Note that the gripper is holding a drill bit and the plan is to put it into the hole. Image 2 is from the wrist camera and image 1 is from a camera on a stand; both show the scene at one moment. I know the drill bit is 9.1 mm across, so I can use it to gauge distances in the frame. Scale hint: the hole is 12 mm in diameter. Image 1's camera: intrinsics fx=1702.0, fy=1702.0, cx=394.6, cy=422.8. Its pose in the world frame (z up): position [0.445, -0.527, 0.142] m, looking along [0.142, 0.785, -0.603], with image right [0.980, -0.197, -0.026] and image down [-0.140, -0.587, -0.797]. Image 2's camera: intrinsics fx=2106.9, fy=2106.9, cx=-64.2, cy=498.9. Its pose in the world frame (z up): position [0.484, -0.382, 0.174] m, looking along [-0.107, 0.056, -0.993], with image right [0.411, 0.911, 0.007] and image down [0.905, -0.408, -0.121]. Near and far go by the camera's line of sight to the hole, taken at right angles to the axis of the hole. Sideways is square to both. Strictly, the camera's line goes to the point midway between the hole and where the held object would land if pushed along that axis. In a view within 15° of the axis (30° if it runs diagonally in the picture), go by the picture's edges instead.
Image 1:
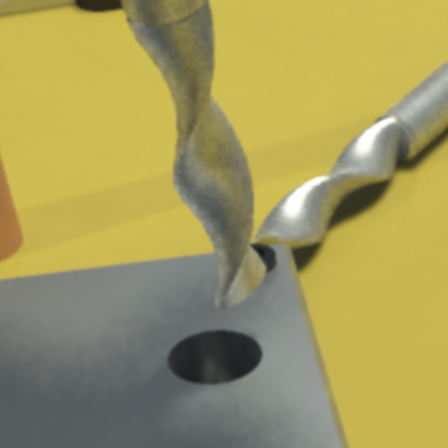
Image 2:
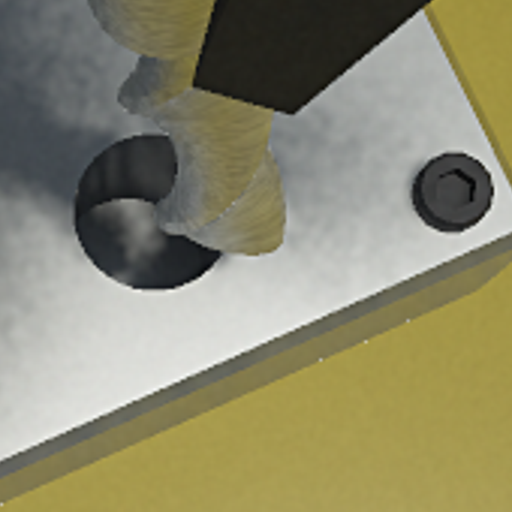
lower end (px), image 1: [240, 286]
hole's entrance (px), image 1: [215, 356]
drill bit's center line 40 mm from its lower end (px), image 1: [168, 14]
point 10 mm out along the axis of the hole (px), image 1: [207, 289]
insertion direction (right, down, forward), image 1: [0.03, 0.80, 0.60]
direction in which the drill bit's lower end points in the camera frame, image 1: [0.13, 0.67, 0.73]
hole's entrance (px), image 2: [153, 212]
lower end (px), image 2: [221, 222]
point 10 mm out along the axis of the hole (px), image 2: [169, 175]
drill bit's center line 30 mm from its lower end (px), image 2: [190, 61]
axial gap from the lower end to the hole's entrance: 8 mm
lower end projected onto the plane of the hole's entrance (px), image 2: [205, 250]
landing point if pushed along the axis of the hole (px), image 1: [246, 342]
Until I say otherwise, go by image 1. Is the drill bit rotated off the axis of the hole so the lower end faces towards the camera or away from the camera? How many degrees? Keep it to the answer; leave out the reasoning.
away, 9 degrees
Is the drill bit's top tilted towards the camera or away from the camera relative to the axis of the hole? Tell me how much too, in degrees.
towards, 9 degrees
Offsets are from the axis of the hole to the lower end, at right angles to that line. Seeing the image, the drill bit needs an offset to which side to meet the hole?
The left
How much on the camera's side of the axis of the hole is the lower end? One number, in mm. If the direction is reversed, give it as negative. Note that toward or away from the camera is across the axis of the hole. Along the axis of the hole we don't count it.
-3
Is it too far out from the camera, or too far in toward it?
Too far out from the camera, 3 mm.
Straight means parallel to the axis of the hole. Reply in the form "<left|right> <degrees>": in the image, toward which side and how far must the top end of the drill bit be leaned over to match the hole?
right 7
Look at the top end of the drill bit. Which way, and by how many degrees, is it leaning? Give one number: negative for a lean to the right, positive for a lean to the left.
+7°
